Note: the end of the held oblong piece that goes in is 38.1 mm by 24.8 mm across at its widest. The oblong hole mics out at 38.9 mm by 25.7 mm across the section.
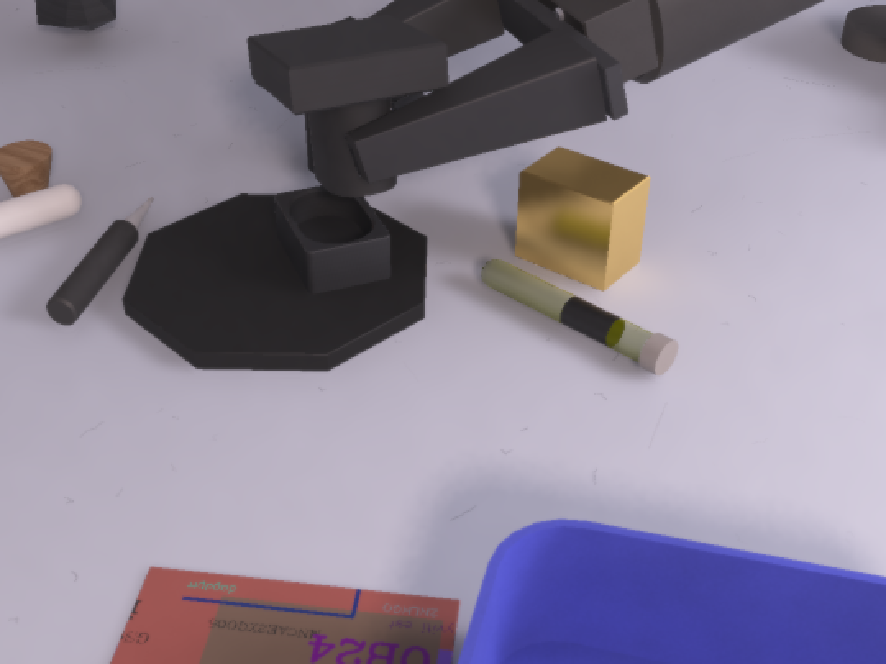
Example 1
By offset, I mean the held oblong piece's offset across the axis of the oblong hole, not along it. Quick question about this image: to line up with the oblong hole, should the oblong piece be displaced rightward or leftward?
It should be displaced leftward.

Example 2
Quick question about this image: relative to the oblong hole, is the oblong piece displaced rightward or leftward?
It's displaced rightward.

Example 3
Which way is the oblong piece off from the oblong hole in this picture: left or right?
right

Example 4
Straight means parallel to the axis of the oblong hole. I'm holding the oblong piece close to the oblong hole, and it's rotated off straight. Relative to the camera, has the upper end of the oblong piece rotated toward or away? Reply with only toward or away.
away

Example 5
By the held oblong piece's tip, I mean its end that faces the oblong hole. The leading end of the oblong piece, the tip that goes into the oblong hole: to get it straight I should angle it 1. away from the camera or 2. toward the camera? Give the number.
1

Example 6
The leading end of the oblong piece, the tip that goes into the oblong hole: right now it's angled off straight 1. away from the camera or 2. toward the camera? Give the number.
2

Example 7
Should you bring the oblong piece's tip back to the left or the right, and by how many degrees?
The left, 3.0°
